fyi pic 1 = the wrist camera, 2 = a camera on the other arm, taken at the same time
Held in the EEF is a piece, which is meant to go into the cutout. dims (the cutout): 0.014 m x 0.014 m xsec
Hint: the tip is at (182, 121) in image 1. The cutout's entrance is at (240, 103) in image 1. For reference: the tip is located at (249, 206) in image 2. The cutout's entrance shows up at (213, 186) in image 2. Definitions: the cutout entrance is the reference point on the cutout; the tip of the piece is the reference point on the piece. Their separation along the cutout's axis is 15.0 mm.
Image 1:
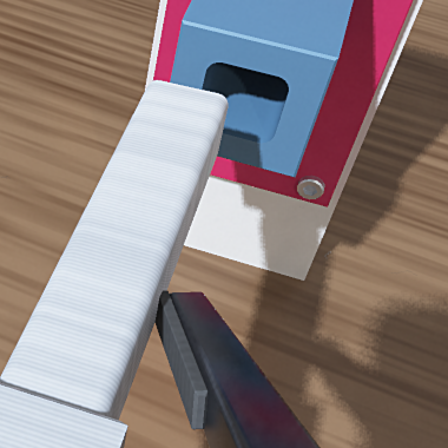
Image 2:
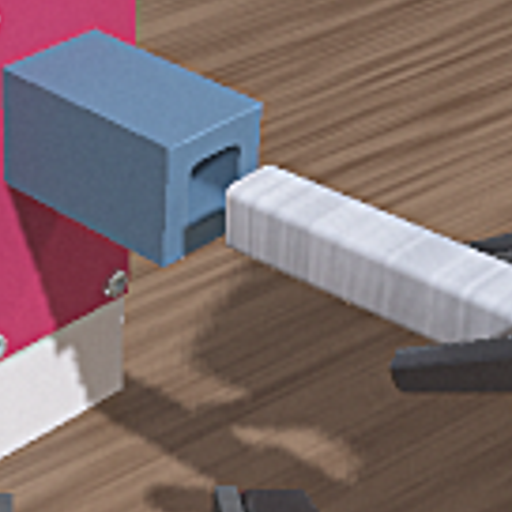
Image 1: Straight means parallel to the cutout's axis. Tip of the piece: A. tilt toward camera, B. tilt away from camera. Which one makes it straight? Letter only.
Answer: A

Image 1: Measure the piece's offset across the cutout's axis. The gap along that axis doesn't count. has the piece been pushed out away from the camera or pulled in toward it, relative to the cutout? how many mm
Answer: pulled in toward the camera, 4.1 mm

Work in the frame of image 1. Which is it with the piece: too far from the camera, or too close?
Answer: Too close to the camera, 4.1 mm.

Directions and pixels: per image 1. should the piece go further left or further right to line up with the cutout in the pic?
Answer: further right

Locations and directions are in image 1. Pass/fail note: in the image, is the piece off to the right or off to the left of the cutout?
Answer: Off to the left
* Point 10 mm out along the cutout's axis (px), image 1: (228, 138)
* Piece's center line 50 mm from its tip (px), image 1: (82, 351)
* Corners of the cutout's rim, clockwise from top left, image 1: (208, 59), (292, 80), (271, 146), (193, 125)
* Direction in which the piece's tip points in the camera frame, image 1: [0.35, -0.67, 0.65]
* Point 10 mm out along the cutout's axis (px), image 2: (253, 205)
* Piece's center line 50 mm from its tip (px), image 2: (480, 307)
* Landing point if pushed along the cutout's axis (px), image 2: (188, 176)
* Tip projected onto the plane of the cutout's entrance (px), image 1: (205, 69)
